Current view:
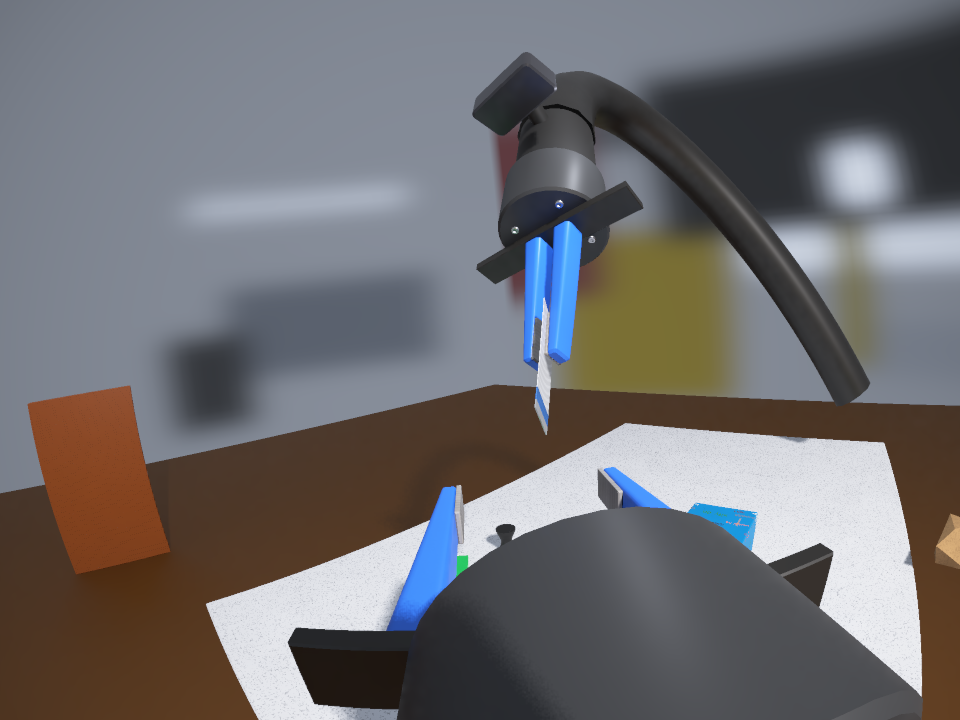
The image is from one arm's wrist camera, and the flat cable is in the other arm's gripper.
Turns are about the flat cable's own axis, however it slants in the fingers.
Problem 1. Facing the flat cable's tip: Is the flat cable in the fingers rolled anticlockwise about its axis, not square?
No
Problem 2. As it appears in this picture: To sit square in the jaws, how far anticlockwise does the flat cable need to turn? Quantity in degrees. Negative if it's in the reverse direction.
28
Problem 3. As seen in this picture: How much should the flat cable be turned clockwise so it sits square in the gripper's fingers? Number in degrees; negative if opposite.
-28
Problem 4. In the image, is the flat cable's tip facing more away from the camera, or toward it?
Toward
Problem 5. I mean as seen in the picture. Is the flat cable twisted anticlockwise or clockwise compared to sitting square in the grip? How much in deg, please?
Clockwise, 28°
